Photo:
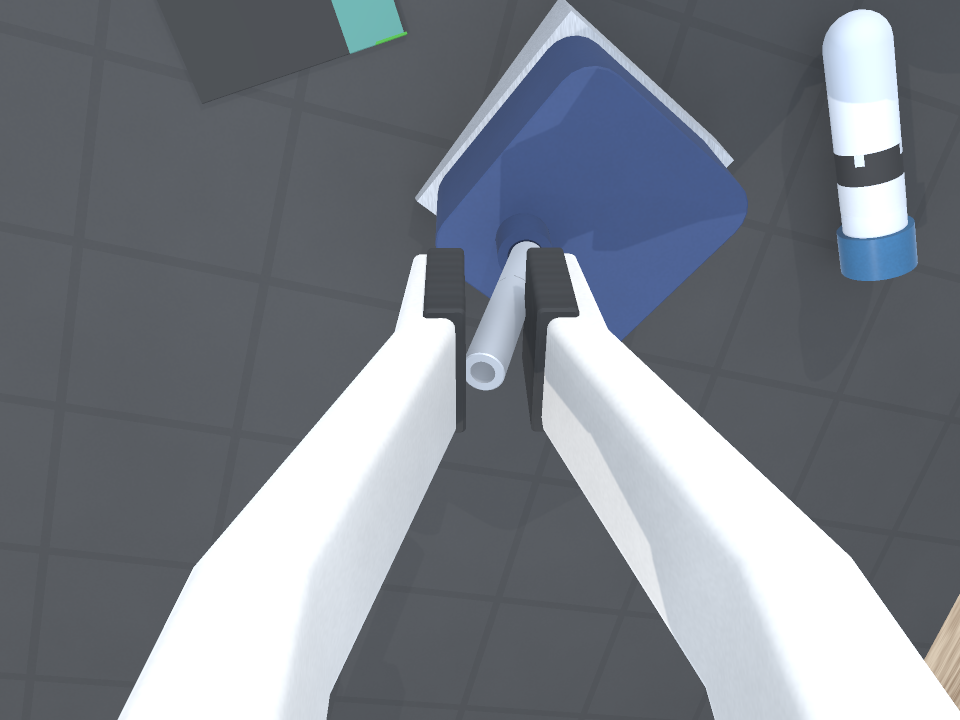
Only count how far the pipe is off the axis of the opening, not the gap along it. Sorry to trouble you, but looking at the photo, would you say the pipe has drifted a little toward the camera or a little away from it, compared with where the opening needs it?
toward
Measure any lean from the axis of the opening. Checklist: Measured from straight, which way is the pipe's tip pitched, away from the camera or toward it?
The tip is pitched 3° away from the camera.
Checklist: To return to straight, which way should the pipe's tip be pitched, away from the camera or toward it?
The tip should be pitched 3° toward the camera.
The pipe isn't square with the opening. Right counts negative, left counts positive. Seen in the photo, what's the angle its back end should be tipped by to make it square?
-14°
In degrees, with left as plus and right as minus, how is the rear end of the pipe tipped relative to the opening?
+14°
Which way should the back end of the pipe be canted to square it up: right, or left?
It should be canted right.
